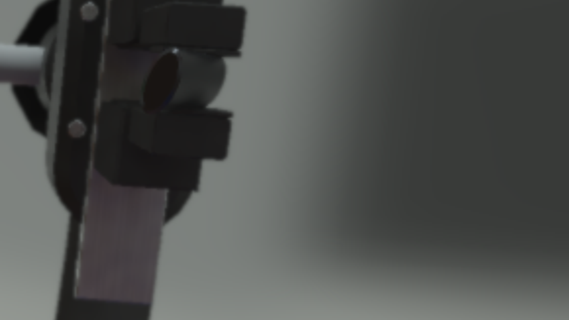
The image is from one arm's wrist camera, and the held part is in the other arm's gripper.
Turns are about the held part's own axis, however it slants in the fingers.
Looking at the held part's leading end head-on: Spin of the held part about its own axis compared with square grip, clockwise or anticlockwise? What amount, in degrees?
17 degrees clockwise
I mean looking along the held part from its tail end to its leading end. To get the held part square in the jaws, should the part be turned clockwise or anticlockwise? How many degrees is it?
17 degrees clockwise
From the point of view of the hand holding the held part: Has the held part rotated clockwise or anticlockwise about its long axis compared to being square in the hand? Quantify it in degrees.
17 degrees anticlockwise
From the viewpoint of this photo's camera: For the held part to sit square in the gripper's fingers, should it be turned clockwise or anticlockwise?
Anticlockwise
